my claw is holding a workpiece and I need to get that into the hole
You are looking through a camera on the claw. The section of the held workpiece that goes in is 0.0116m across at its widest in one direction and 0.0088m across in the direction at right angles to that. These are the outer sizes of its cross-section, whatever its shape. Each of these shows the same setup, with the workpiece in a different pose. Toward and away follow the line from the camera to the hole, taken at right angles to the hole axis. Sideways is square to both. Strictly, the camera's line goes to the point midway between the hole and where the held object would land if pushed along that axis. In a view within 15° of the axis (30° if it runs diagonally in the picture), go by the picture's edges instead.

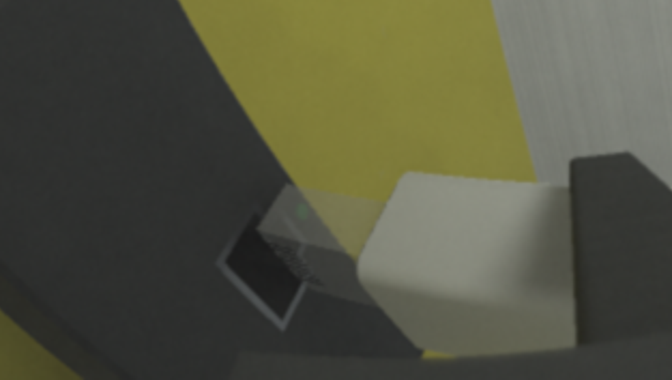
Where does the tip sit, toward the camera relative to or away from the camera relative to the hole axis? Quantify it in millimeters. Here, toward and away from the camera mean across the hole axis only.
Away, 0.5 mm
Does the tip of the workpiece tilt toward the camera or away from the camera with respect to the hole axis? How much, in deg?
Away, 1 degree
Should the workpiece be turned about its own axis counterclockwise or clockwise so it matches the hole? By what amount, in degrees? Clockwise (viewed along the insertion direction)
0 degrees
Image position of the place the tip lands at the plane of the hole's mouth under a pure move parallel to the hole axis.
(276, 234)

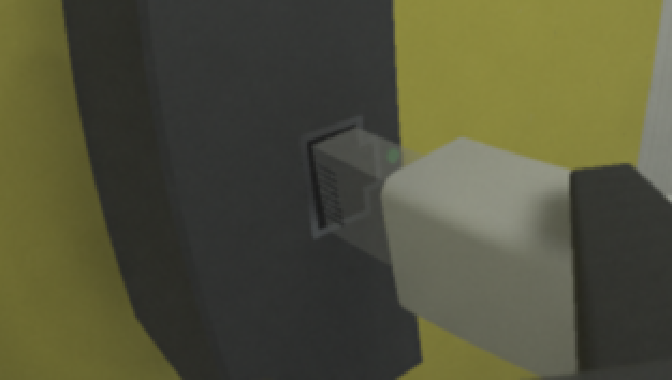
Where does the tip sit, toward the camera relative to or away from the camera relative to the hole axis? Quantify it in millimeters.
Away, 0.2 mm
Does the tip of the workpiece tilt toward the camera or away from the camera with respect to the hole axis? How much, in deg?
0 degrees
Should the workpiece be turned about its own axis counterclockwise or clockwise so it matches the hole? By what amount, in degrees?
Clockwise, 2 degrees
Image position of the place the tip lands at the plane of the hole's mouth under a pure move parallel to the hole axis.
(338, 177)

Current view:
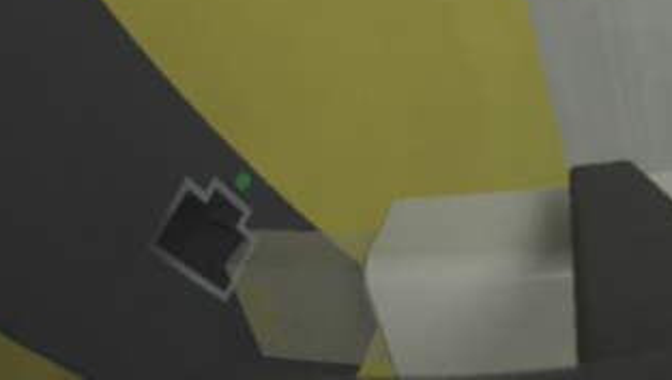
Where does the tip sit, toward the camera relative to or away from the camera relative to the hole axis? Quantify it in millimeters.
Toward, 0.4 mm
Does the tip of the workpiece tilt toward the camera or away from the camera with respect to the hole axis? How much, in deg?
Toward, 10 degrees
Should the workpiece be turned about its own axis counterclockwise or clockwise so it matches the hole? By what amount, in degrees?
Counterclockwise, 33 degrees
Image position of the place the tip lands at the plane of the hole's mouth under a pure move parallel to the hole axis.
(194, 264)

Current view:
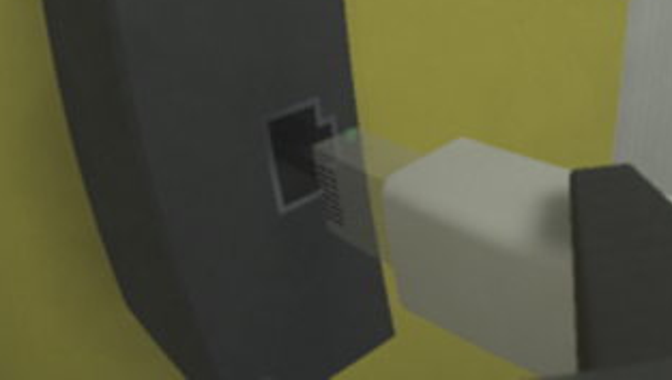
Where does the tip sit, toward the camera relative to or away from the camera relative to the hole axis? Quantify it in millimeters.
0.0 mm
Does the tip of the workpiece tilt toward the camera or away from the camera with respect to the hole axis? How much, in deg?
0 degrees
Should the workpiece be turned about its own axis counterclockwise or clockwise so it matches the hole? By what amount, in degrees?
0 degrees
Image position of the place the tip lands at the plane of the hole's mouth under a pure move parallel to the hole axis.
(298, 155)

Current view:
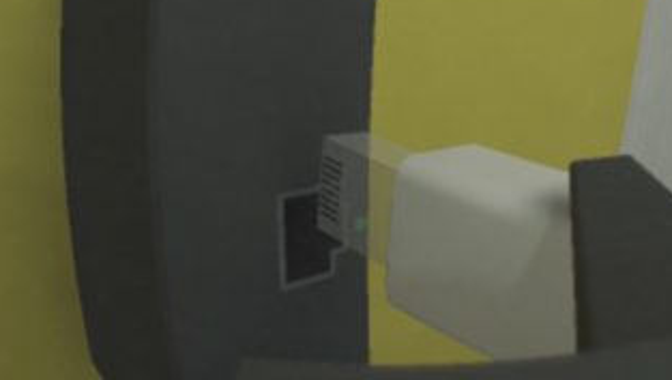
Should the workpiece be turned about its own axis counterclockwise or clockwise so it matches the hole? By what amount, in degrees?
Counterclockwise, 3 degrees
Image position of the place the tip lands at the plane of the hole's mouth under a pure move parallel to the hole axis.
(311, 164)

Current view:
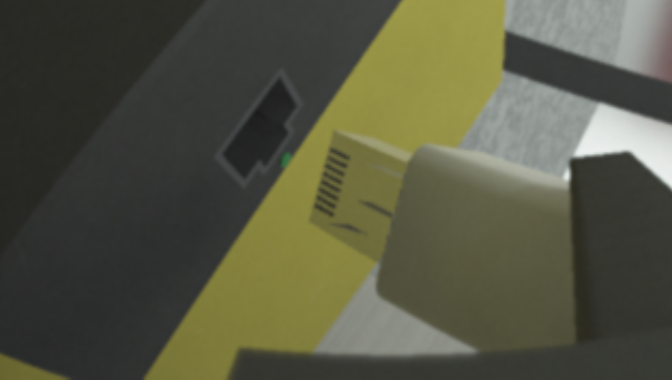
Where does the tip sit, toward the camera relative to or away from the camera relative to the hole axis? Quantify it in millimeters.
Away, 3.2 mm
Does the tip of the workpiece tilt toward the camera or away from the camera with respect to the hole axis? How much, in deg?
Away, 21 degrees
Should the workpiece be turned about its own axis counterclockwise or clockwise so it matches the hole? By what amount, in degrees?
Clockwise, 28 degrees
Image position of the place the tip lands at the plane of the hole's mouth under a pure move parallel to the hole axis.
(270, 140)

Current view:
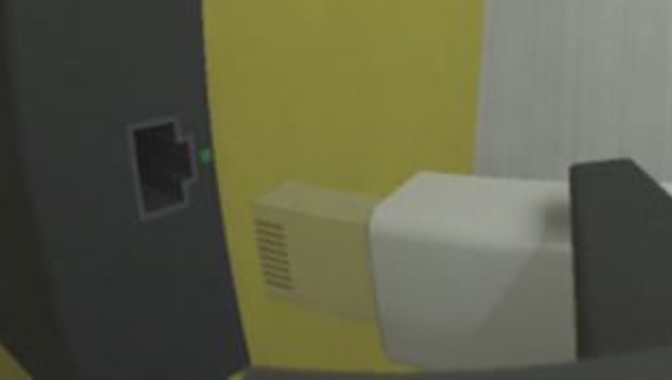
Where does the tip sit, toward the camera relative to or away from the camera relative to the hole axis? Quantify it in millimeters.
Toward, 4.6 mm
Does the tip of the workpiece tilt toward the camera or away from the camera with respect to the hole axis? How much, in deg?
Toward, 8 degrees
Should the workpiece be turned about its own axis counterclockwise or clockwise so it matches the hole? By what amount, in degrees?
Clockwise, 1 degree
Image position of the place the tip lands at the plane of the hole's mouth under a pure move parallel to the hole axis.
(126, 176)

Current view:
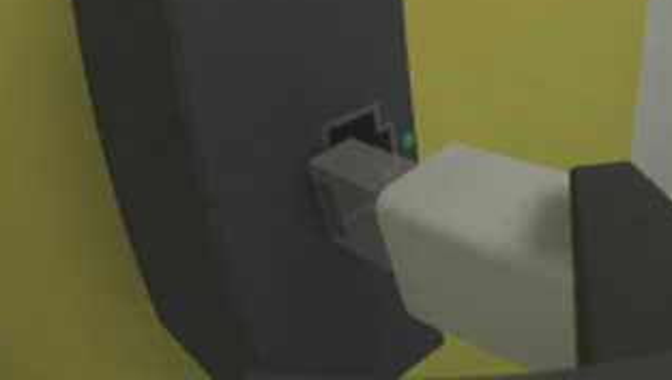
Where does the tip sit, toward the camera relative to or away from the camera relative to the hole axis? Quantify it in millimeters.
Toward, 1.9 mm
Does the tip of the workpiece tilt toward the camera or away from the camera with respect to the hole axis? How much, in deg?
Away, 1 degree
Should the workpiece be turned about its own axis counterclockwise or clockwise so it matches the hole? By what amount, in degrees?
Clockwise, 5 degrees
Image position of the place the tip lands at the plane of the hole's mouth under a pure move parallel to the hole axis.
(334, 186)
